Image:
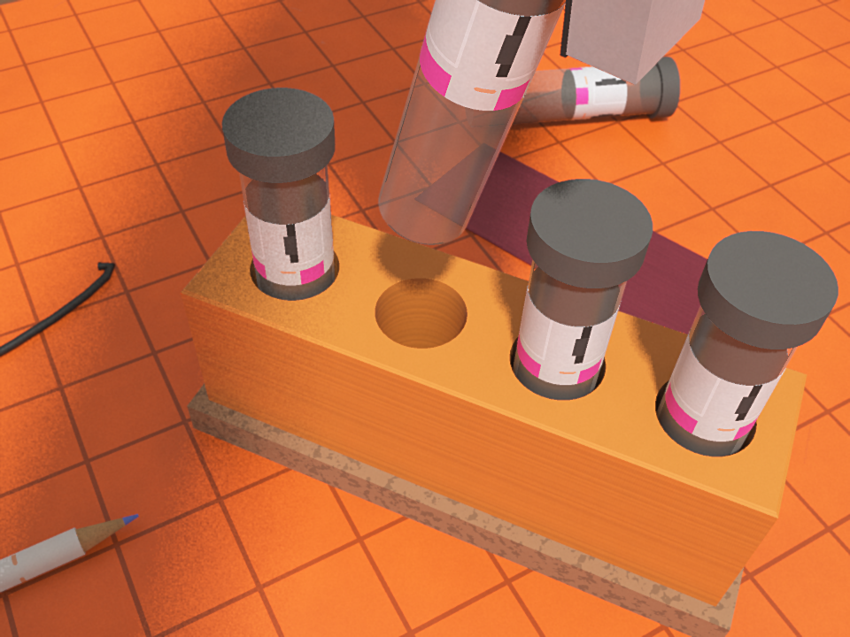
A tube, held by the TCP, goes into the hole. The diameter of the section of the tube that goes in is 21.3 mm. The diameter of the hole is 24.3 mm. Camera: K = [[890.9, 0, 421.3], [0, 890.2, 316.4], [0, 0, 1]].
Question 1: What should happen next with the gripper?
Swing the tube's top 11° to the left and 8° further from the camera, pivoting on its tip. Then guide it straight in.
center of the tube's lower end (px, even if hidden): (423, 209)
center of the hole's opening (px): (421, 312)
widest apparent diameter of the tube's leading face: 84 px
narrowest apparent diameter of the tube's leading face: 64 px
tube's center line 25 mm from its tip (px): (450, 135)
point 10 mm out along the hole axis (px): (422, 286)
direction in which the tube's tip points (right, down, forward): [-0.22, 0.51, 0.83]
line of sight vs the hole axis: 41°
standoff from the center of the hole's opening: 37 mm
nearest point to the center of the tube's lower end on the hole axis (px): (425, 206)
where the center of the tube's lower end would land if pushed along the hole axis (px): (418, 314)
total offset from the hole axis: 1 mm
